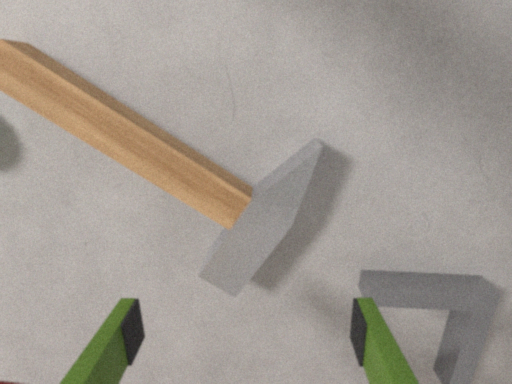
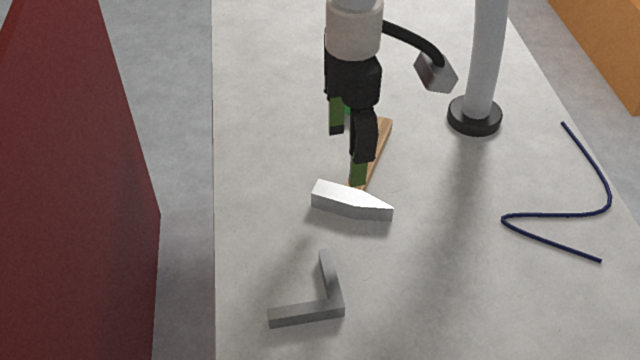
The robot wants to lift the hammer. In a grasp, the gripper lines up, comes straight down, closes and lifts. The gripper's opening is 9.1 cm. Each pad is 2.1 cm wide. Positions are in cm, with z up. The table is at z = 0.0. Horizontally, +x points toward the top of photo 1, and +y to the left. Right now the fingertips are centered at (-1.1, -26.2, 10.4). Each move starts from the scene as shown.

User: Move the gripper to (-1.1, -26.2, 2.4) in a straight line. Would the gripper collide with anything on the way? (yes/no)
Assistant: no

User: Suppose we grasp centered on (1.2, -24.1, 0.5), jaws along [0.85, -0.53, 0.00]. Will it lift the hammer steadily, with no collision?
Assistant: Yes.

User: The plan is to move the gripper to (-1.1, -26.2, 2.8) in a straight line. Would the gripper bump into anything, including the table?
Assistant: No
